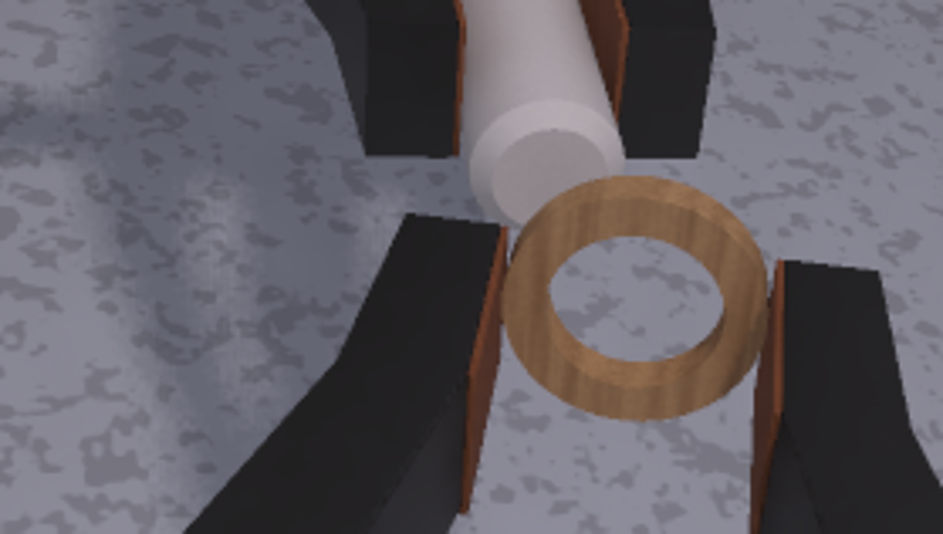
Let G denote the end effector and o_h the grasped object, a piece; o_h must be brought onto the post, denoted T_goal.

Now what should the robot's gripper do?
Tilt the piece's tail end 12° right and 7° farther from the camera, pivoting on its leading end. Move the piece 5.4 mm left and 3.2 mm closer to the camera. Then push it straight on.
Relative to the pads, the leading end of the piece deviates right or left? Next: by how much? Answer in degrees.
0°
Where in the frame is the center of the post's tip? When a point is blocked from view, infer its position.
x=550, y=179
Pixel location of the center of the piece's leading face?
x=637, y=289
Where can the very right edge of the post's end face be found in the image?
x=606, y=164
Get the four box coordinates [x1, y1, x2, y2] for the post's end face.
[492, 129, 607, 228]
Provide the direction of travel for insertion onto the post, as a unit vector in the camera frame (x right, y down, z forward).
[-0.17, -0.68, 0.72]
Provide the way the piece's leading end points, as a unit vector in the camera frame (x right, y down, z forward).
[0.06, -0.63, 0.77]
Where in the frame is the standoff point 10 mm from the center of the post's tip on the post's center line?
x=564, y=238
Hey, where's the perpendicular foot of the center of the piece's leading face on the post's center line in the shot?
x=574, y=277
